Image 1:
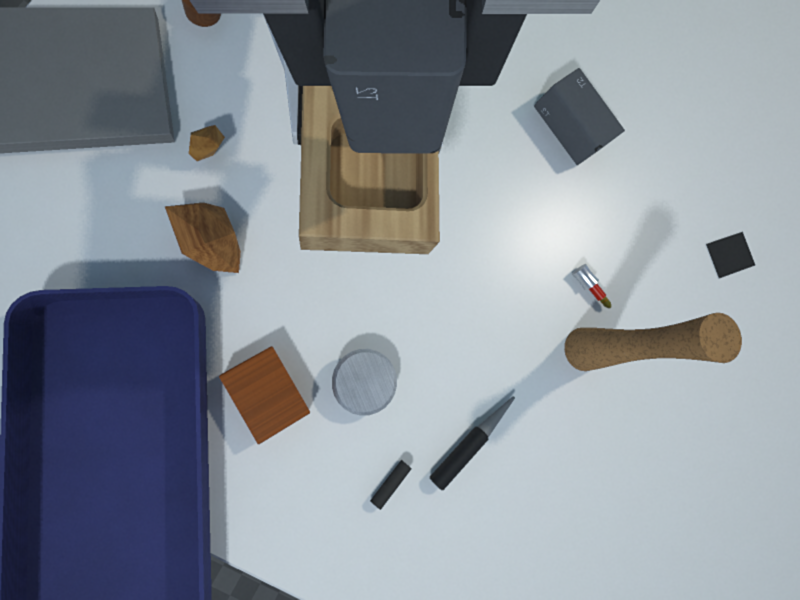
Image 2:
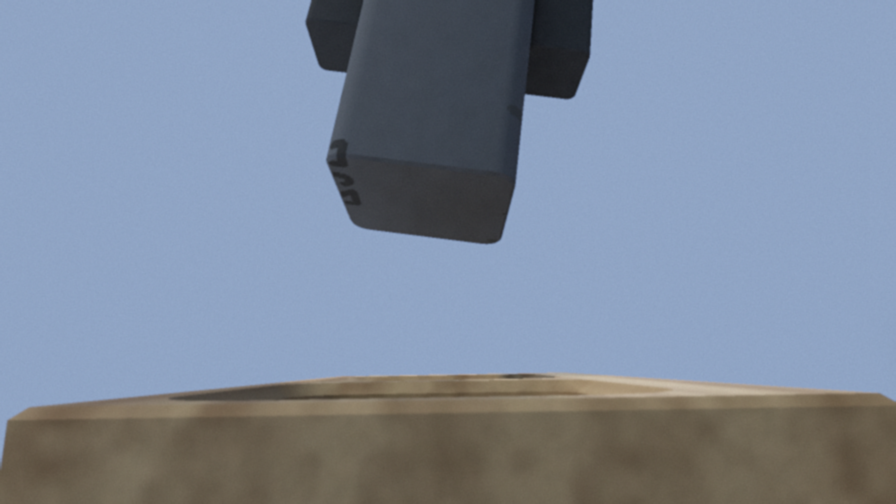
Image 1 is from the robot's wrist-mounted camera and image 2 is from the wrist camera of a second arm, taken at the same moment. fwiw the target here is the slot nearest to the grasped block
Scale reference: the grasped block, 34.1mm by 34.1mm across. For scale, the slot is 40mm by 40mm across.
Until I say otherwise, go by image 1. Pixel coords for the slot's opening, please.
(377, 160)
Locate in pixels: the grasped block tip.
(395, 107)
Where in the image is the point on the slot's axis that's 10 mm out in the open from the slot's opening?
(380, 150)
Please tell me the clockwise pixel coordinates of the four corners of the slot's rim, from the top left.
(331, 113), (423, 120), (424, 208), (329, 203)
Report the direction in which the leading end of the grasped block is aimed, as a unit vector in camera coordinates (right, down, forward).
[-0.01, 0.01, 1.00]
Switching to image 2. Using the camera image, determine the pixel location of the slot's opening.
(439, 377)
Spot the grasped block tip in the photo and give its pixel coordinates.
(422, 206)
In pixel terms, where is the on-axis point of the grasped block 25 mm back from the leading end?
(439, 101)
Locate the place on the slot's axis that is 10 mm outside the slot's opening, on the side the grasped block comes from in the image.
(438, 326)
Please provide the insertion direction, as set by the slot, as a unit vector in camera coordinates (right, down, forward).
[0.02, 0.98, -0.20]
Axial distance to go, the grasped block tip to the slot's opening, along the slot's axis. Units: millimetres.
33.4 mm
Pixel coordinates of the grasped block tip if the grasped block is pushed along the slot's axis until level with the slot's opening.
(423, 378)
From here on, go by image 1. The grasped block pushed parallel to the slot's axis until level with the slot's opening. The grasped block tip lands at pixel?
(384, 147)
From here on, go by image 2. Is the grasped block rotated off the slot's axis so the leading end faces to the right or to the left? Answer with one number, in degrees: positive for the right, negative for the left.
-9
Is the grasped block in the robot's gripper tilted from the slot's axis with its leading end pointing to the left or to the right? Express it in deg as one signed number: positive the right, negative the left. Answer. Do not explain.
-9
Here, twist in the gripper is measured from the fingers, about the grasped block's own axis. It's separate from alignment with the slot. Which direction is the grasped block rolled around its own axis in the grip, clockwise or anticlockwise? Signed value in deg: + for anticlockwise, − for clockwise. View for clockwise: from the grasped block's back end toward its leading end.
-1
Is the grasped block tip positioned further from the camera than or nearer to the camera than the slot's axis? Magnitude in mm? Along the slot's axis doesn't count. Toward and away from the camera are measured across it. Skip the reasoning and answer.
nearer, 6.1 mm
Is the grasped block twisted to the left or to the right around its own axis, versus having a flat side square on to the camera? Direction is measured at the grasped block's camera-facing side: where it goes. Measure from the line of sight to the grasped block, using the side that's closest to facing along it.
left
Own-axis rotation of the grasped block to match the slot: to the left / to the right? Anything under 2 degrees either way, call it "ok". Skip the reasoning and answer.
ok
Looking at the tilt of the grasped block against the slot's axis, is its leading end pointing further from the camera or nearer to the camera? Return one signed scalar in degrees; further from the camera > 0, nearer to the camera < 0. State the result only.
-8
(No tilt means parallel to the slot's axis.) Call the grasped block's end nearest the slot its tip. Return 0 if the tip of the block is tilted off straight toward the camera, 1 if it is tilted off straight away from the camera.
0
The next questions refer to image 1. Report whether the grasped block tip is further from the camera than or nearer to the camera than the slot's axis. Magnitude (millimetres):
further, 6.6 mm
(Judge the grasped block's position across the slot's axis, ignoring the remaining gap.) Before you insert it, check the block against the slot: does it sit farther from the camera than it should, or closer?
Farther
